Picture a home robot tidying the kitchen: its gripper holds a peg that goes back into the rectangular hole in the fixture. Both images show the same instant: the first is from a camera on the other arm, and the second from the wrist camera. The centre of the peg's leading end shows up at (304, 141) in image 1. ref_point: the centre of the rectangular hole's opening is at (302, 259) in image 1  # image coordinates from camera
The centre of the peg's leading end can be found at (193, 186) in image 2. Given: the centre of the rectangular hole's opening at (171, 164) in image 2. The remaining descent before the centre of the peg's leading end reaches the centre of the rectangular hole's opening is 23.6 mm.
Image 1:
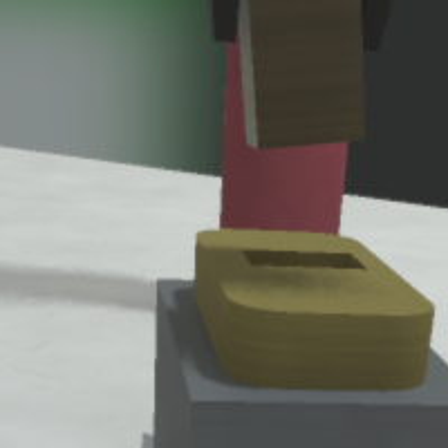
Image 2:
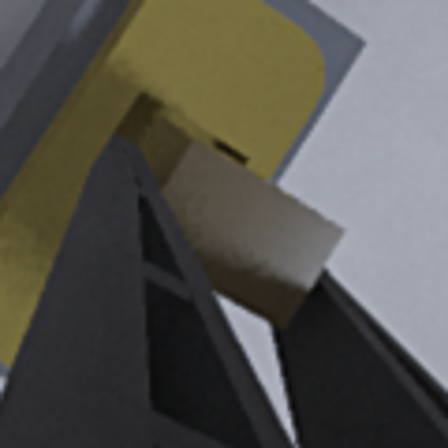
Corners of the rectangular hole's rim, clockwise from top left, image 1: (240, 249), (350, 253), (368, 269), (250, 265)
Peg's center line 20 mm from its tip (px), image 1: (299, 33)
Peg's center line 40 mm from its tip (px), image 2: (233, 230)
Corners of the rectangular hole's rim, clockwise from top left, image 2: (142, 89), (249, 158), (198, 235), (89, 168)
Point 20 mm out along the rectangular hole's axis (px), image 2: (195, 186)
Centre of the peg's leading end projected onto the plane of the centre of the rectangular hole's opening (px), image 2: (164, 159)
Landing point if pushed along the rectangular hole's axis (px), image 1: (295, 258)

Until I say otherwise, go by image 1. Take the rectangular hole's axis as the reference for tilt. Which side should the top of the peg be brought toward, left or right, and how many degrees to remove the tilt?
Right, 7°
